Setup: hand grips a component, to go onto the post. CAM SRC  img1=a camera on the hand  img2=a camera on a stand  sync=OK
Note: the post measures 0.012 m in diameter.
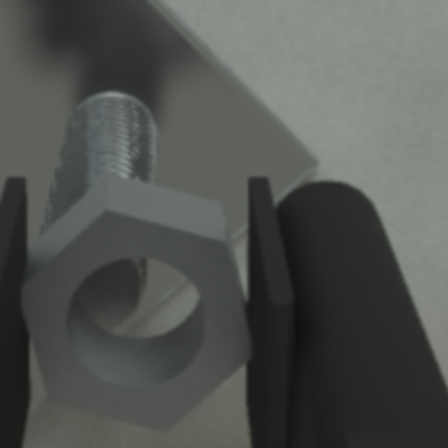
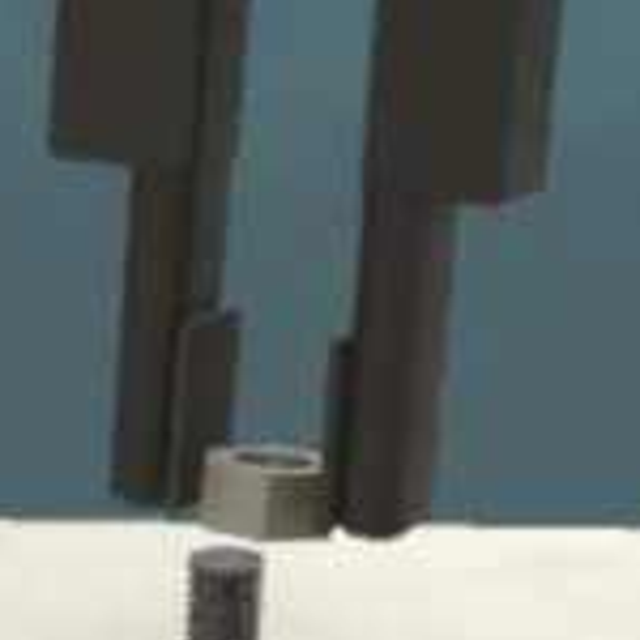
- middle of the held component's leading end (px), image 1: (137, 277)
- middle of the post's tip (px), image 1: (86, 285)
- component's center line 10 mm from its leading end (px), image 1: (136, 322)
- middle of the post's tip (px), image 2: (226, 555)
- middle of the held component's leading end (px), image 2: (268, 528)
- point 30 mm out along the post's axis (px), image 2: (233, 354)
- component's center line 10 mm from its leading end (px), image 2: (273, 461)
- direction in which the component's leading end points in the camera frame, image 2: [-0.08, 0.98, 0.16]
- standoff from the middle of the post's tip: 4.1 mm
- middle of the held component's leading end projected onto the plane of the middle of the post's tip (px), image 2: (267, 555)
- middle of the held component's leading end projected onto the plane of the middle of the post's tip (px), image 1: (139, 259)
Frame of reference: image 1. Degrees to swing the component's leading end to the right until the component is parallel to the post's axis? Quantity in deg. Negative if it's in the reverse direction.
1
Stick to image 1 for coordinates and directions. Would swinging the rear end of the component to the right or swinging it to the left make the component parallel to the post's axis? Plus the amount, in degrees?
left, 1 degree
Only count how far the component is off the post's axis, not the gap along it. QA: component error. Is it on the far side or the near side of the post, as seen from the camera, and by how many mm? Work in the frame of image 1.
Near side, 3.5 mm
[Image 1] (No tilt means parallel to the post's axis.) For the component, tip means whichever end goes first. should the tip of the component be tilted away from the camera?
no
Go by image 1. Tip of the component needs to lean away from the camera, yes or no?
No
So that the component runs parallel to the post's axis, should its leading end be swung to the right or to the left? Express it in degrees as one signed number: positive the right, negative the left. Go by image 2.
2
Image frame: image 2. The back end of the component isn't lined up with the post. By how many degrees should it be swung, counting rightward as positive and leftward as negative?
-2°
